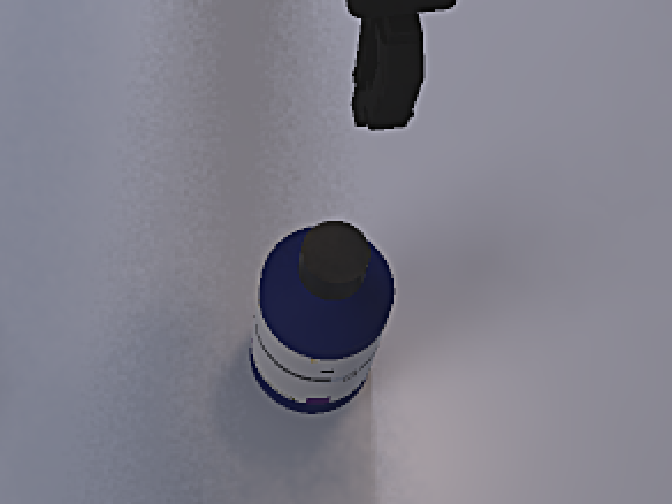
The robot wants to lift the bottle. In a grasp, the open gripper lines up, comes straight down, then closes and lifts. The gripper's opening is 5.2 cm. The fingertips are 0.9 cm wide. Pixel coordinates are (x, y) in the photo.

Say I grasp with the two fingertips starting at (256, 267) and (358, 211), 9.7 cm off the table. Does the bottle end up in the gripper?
No.
